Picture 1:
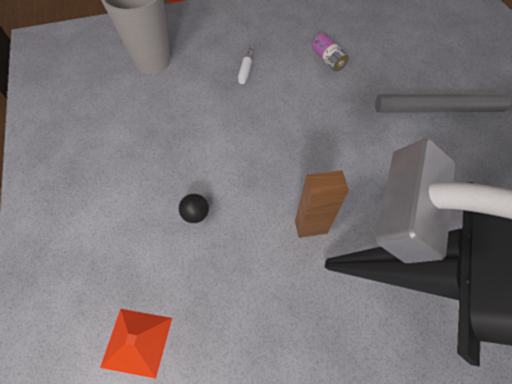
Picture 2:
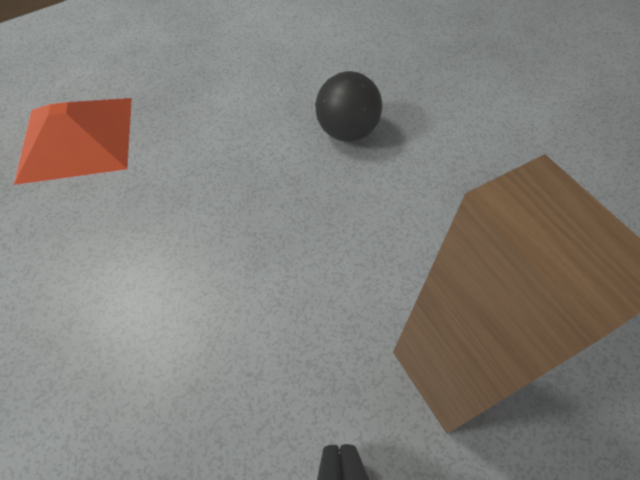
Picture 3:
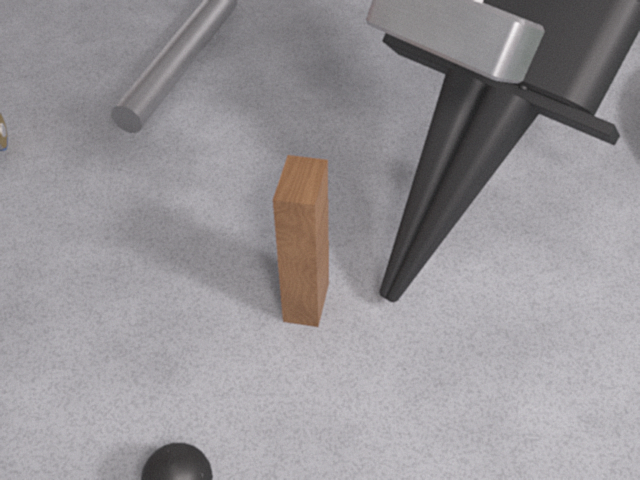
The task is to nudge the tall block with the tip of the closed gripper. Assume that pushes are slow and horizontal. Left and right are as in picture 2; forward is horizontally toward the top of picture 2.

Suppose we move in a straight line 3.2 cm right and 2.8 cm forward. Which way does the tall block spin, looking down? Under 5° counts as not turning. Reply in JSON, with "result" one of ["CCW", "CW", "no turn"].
{"result": "CW"}

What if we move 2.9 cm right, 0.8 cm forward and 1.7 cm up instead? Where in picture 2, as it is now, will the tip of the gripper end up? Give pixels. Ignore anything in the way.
[445, 411]

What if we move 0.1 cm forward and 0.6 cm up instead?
[340, 444]
